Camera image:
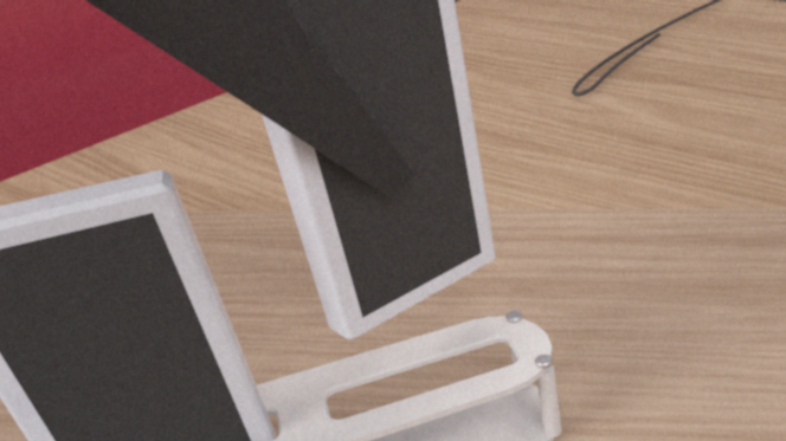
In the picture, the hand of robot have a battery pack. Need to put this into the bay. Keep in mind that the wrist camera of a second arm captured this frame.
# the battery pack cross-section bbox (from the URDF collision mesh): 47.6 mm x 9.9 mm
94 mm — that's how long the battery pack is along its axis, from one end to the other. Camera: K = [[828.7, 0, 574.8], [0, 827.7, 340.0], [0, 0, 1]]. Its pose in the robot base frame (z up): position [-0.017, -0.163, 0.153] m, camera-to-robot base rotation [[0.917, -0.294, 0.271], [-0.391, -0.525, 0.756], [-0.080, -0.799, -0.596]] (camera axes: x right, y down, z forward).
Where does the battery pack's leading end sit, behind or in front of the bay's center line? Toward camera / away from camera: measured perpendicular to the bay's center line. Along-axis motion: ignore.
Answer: behind

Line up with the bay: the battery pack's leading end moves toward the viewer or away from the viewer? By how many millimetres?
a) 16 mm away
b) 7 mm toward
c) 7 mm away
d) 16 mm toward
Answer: b

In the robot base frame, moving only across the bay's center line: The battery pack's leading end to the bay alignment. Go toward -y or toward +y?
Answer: -y

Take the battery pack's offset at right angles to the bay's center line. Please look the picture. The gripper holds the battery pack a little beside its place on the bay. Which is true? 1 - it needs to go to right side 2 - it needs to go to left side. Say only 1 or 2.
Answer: 2

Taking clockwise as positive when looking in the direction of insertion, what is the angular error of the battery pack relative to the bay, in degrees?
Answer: -23°

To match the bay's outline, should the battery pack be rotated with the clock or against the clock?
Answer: with

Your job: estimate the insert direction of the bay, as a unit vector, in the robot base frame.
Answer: [0.00, 0.00, -1.00]

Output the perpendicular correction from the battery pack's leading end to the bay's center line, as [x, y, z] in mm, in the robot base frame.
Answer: [-4.3, -6.4, 0.0]

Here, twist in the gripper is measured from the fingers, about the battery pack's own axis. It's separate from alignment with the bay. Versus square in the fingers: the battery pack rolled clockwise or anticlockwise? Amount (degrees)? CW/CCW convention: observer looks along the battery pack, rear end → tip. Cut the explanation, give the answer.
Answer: anticlockwise, 23 deg
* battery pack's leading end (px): [417, 293]
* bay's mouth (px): [422, 375]
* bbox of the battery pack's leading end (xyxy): [335, 253, 491, 339]
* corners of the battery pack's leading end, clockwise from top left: [335, 329], [474, 253], [491, 261], [351, 339]
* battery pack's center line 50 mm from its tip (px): [373, 107]
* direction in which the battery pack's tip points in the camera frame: [0.08, 0.80, 0.60]

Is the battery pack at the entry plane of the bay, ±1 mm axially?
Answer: no
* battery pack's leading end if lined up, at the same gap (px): [407, 310]
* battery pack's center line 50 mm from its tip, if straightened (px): [373, 107]
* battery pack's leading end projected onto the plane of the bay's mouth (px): [432, 357]
